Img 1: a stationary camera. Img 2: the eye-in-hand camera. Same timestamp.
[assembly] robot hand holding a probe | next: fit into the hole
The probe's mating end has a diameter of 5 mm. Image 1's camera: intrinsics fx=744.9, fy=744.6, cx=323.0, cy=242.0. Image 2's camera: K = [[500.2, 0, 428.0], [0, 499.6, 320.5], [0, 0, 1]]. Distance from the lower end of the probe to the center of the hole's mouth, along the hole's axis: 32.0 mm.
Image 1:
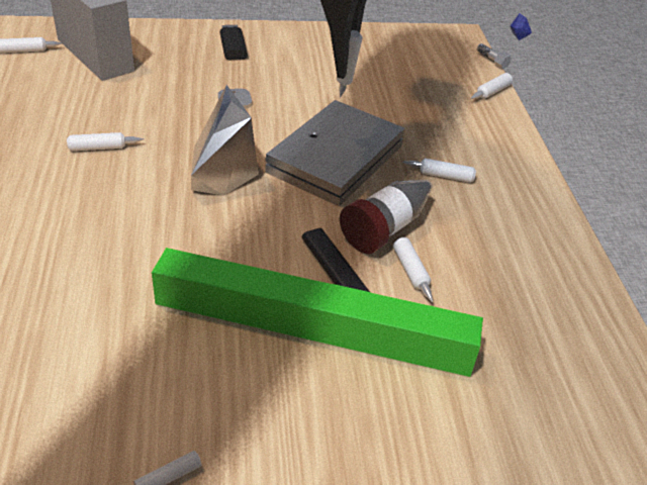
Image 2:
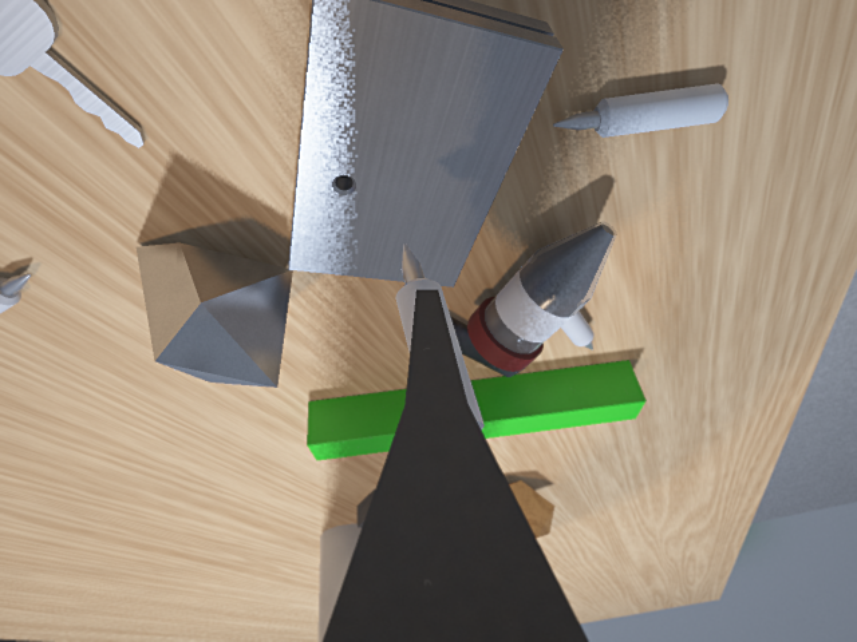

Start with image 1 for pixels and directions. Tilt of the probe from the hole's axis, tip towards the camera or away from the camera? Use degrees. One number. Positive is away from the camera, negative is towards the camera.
+9

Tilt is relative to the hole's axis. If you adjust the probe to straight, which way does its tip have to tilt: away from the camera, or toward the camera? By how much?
Toward the camera, 9 degrees

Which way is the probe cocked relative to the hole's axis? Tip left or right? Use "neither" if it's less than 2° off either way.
Left
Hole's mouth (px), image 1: (313, 135)
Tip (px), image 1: (340, 97)
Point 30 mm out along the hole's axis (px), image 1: (316, 98)
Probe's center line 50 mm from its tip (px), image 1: (354, 35)
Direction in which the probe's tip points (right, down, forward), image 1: [-0.16, 0.62, 0.77]
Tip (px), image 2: (404, 244)
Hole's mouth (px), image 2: (344, 185)
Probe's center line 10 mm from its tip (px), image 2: (413, 276)
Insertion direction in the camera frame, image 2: [-0.11, -0.78, 0.61]
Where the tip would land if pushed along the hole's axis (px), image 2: (395, 167)
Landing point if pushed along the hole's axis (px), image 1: (336, 136)

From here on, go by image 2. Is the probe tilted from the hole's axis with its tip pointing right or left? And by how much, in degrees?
Left, 8°

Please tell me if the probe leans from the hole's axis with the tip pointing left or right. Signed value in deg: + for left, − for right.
+8
